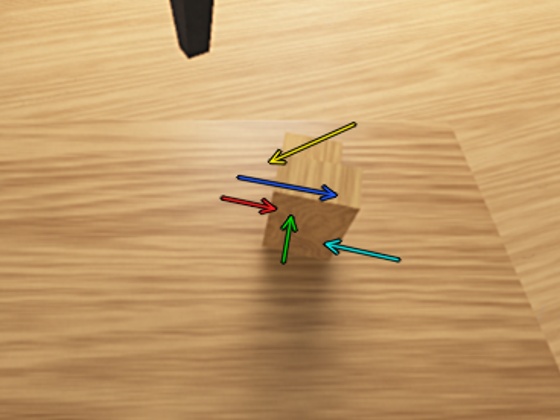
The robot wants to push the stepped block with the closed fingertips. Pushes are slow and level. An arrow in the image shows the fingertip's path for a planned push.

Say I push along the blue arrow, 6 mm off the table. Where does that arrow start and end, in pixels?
From (238, 177) to (334, 195)

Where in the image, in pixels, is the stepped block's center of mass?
(307, 201)

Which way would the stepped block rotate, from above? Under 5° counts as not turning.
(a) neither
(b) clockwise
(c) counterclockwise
b
